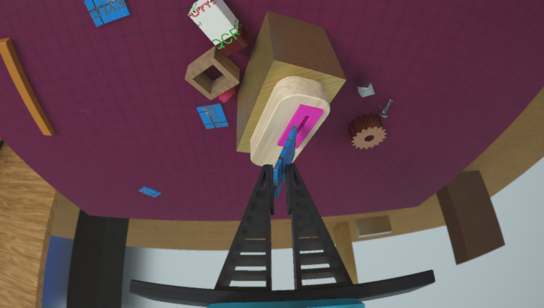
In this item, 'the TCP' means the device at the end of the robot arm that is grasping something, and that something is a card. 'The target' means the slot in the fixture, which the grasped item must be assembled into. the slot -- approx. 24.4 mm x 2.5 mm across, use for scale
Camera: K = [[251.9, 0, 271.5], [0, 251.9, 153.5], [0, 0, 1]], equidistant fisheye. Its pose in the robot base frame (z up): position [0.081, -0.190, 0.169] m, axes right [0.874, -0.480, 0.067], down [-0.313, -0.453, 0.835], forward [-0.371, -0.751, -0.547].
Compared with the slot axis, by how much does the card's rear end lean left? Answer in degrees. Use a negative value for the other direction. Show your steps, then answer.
Leading end at [294, 140]
30 mm back along its center line: [276, 181]
If it were straight, that would be at [300, 188]
The difference has a component of 22.8 px left
At about 1.99 px/mm, that's 22.8 / 1.99 = 11.5 mm
Its rear end leans asin(11.5 / 30) = 23° that way, so its leading end points right
=> 23
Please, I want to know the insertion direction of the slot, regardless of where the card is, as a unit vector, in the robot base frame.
[0.00, 0.00, -1.00]
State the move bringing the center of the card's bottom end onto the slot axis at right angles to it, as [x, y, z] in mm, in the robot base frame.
[4.0, 0.3, 0.0]
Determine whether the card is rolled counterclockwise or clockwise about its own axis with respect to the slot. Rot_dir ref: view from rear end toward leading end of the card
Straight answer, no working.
Counterclockwise
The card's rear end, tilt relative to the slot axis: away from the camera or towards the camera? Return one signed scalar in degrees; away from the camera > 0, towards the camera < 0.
-12
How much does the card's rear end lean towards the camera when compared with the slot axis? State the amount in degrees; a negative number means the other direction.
12
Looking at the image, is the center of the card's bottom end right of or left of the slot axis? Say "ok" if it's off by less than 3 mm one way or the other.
Left
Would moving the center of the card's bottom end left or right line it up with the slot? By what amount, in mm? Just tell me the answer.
Right, 3.7 mm
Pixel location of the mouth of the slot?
[299, 130]
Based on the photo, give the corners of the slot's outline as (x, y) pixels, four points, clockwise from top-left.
[306, 116], [310, 116], [293, 142], [289, 141]
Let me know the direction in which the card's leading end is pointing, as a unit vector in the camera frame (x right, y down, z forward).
[0.35, -0.71, 0.61]
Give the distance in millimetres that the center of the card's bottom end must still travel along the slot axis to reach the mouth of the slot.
5.8 mm
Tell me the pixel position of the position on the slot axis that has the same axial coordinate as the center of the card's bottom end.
[300, 138]
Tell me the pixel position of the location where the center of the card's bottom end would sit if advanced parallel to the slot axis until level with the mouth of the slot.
[293, 132]
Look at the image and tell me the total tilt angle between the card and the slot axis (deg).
25°
